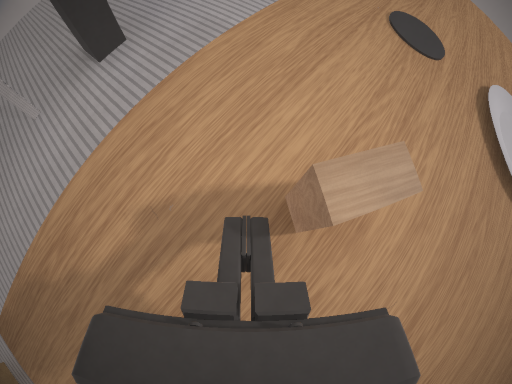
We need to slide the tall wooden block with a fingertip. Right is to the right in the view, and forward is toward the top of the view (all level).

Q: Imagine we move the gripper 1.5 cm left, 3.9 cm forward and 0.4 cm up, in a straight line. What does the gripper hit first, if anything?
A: Nothing
